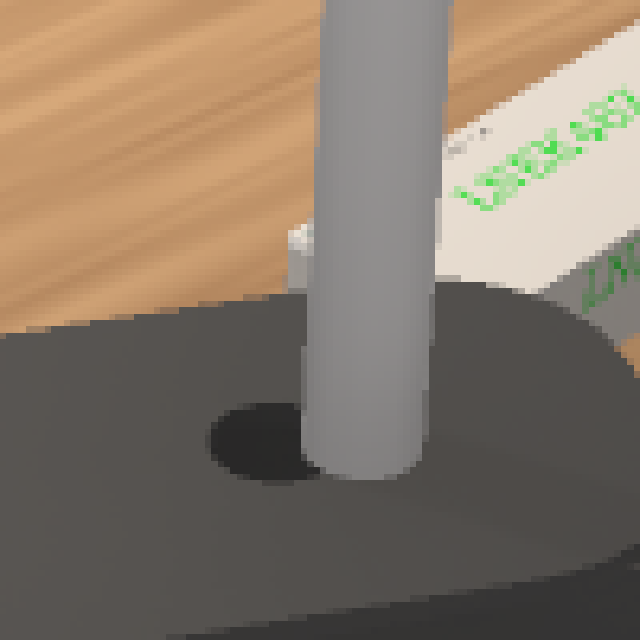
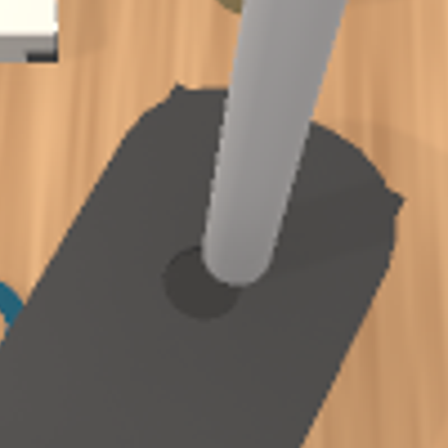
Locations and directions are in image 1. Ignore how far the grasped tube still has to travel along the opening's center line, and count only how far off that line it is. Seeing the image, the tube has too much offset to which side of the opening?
The right
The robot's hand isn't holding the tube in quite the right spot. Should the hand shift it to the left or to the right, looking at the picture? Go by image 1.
It should shift it to the left.
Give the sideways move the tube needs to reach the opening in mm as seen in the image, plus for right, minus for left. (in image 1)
-6.2 mm
